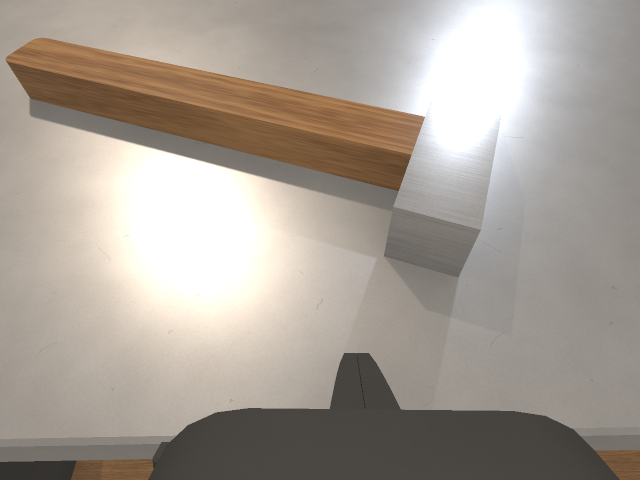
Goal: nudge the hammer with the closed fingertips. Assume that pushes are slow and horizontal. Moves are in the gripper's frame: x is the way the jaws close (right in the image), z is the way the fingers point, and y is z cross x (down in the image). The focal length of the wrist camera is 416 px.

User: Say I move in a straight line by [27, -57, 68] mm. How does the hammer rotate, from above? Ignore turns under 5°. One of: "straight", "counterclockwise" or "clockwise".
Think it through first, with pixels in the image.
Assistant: The push goes from [356, 363] to [406, 181].
In the image, it goes mostly up.
The center of mass is at [417, 155]. Projected to the push's height, it's at [414, 169].
The push's line passes through the center of mass.
Pushing up, through the center of mass, slides it with almost no turn.
Answer: straight
